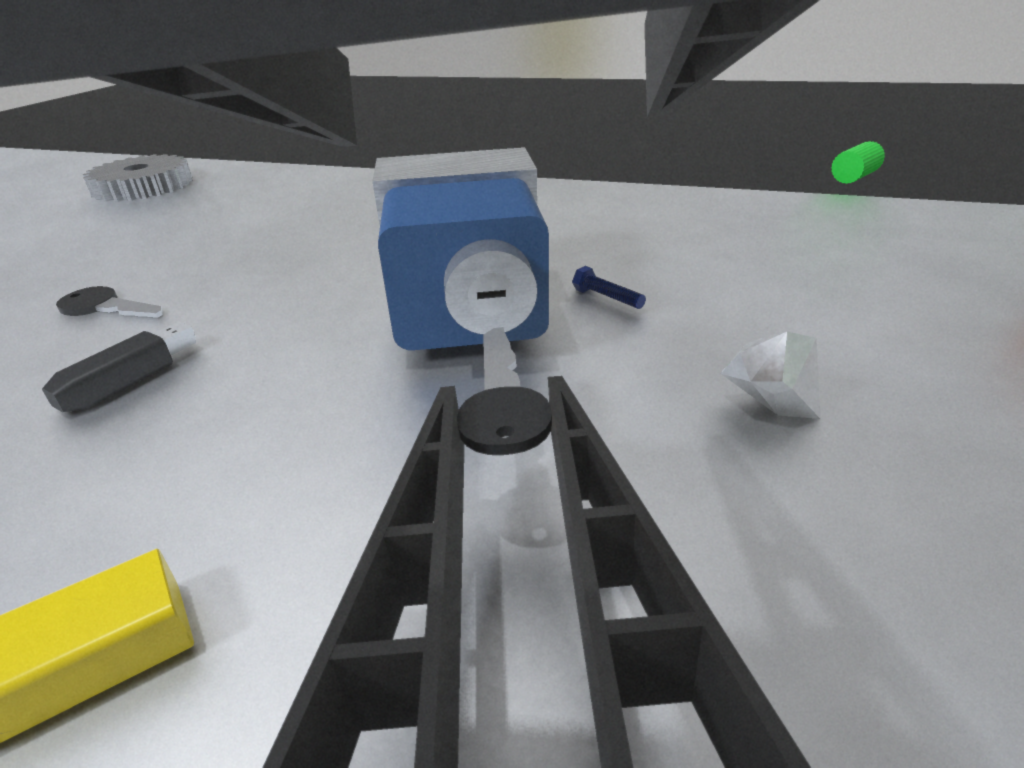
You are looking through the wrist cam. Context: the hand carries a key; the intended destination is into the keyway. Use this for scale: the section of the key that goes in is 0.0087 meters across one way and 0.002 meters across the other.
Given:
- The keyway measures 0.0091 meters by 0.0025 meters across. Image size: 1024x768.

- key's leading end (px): (499, 330)
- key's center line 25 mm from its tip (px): (502, 380)
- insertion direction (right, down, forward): [-0.12, -0.56, 0.82]
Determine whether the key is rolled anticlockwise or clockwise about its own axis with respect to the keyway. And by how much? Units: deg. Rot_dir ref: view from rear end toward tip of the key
2.7° anticlockwise
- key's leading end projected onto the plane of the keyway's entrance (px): (491, 294)
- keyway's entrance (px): (491, 294)
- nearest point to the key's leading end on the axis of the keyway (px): (499, 330)
